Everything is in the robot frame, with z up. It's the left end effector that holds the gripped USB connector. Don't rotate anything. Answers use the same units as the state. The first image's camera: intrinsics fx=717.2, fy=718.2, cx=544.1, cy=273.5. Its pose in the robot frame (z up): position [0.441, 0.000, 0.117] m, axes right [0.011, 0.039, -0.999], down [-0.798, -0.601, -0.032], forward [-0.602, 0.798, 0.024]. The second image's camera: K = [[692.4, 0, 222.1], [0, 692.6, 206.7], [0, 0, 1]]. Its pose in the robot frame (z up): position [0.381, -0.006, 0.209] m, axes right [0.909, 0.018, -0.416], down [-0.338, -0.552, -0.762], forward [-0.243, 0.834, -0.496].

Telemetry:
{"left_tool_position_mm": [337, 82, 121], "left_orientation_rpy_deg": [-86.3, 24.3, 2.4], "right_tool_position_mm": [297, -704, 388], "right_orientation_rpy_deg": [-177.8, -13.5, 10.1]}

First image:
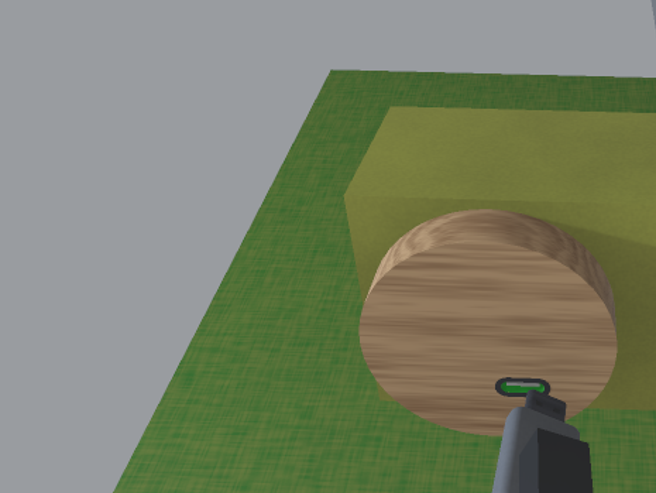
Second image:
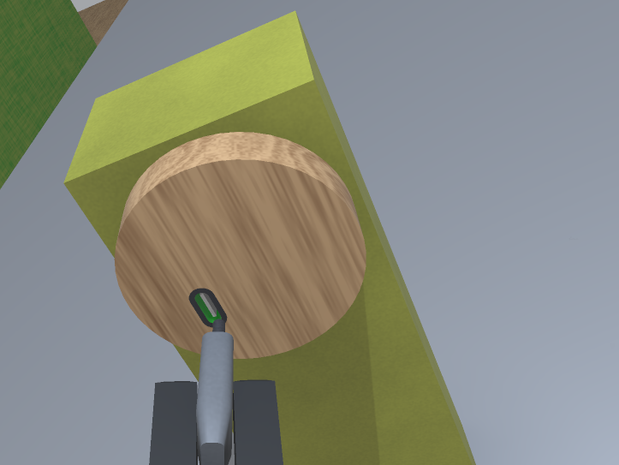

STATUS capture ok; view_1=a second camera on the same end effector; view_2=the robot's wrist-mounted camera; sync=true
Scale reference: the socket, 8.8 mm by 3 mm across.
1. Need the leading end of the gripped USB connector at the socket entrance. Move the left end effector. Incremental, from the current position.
[0, 3, 5]
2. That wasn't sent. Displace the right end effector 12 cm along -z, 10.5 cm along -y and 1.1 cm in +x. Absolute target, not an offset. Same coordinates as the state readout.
[308, -809, 268]
